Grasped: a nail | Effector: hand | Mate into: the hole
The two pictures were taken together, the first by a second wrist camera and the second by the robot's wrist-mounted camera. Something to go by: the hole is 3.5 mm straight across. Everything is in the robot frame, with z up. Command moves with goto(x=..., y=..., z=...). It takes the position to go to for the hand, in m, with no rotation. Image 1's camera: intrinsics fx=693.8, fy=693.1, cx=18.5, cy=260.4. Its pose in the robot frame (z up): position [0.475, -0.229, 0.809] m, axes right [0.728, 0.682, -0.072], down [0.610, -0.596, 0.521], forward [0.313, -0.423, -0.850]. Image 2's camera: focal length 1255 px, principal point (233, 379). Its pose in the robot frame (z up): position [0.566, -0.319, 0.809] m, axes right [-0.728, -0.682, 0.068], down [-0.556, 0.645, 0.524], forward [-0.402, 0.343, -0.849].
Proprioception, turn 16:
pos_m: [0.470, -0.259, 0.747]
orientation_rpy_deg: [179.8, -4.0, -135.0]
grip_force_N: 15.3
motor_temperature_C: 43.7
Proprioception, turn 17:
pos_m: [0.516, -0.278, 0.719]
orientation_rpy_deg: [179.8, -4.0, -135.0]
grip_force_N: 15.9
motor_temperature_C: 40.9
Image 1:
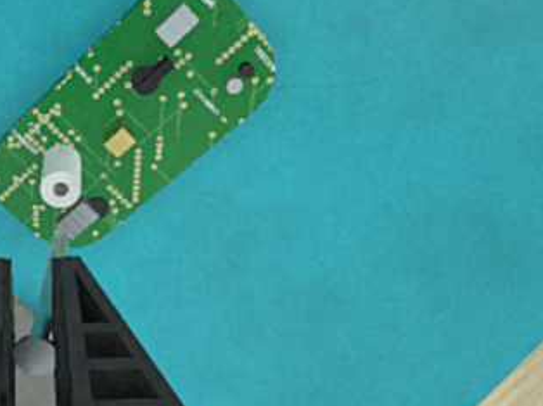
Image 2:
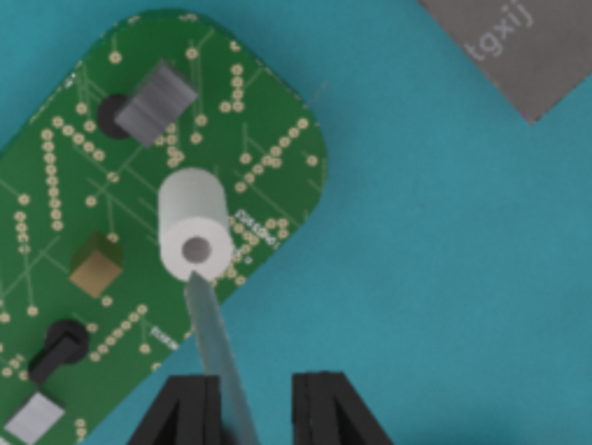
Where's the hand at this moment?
[0.516, -0.278, 0.719]

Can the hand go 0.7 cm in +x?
goto(x=0.523, y=-0.278, z=0.719)

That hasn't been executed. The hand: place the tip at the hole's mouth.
goto(x=0.513, y=-0.276, z=0.708)
